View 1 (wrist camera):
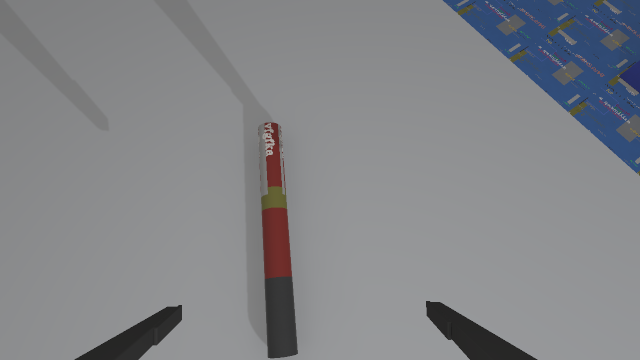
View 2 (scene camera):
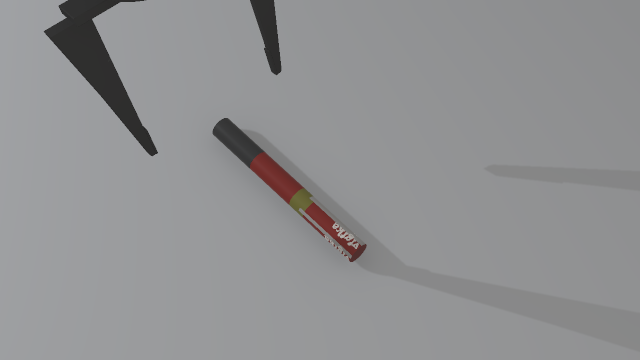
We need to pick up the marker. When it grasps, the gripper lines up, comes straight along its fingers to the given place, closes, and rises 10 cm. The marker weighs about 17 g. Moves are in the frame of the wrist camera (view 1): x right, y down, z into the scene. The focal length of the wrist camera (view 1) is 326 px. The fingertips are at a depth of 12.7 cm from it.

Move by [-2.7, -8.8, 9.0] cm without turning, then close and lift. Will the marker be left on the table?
Yes.
